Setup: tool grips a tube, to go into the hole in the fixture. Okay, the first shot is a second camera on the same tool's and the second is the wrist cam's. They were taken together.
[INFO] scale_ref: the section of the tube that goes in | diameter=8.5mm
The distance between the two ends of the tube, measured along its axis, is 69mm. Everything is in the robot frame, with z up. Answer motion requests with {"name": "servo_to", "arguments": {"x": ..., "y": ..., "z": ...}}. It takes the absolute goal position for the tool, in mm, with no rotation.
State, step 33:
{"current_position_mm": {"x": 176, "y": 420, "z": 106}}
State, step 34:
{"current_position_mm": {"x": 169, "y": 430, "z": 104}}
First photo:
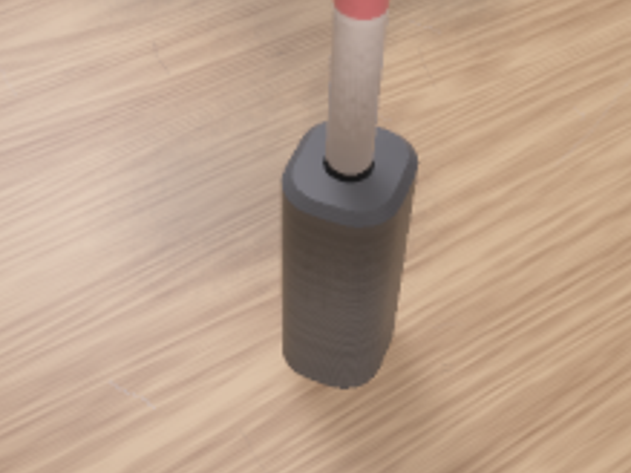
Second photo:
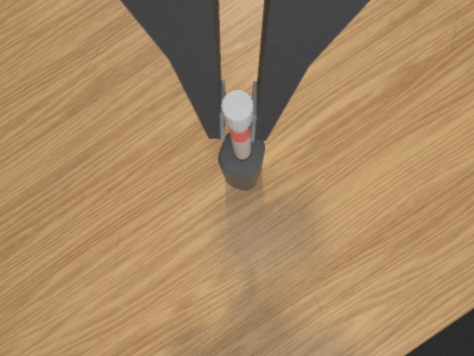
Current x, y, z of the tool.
{"x": 169, "y": 430, "z": 104}

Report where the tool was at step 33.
{"x": 176, "y": 420, "z": 106}
